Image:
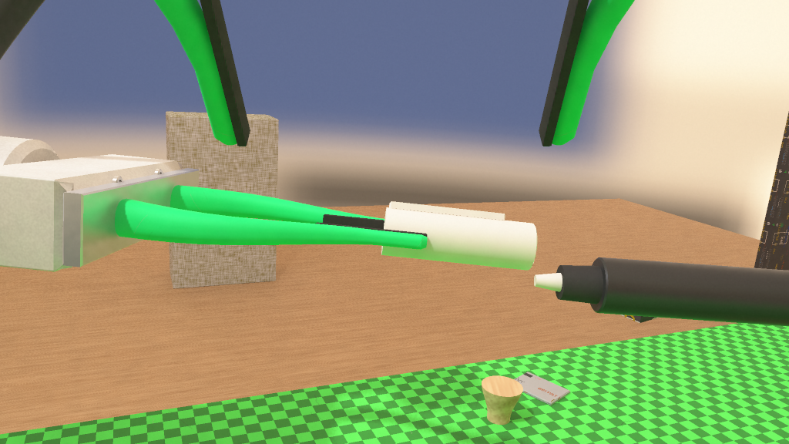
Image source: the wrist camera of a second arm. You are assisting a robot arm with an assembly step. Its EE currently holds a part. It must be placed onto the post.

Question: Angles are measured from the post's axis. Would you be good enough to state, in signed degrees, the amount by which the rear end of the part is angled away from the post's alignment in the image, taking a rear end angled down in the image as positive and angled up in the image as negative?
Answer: -2°
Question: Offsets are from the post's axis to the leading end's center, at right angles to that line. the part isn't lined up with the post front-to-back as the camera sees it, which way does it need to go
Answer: forward, toward the camera
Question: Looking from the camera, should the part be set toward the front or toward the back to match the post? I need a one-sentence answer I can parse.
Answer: It should be set toward the front.
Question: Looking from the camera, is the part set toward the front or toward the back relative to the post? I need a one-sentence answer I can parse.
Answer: It is set toward the back.
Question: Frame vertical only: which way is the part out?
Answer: Toward the top
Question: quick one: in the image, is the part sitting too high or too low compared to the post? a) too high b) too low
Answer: a
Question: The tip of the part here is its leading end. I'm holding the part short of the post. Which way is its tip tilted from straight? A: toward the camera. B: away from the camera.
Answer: B
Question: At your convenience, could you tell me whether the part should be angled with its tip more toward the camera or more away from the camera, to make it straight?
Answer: Toward
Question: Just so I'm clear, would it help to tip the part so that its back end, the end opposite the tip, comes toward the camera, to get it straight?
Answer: No
